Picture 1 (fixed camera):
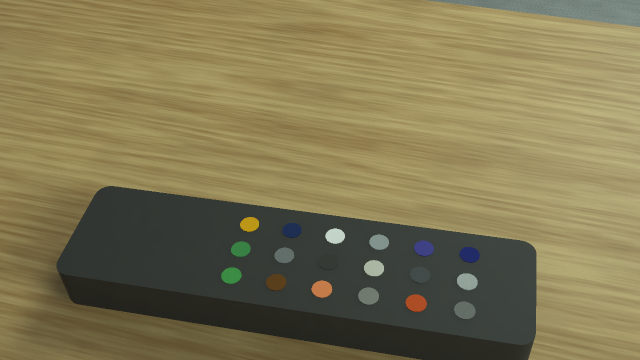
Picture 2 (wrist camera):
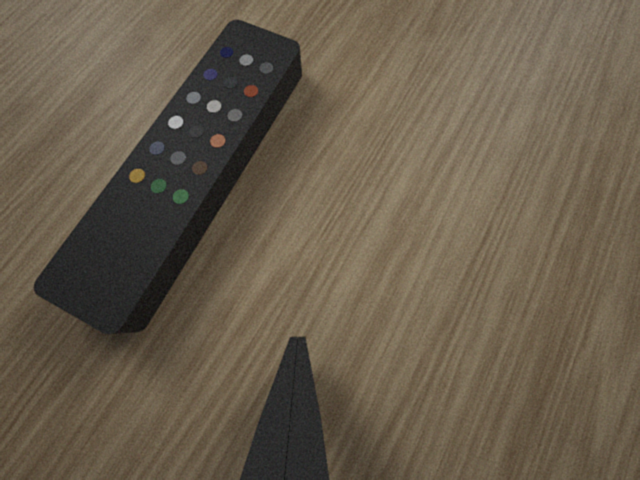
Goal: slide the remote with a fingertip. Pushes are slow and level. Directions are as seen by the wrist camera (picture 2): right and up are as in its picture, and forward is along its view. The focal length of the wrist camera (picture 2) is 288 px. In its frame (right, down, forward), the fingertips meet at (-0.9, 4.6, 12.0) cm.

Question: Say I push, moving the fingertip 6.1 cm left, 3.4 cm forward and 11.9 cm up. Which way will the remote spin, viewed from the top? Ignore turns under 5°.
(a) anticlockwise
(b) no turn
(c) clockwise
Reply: a

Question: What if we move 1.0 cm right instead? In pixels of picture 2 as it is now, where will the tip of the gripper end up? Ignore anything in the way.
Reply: (322, 351)
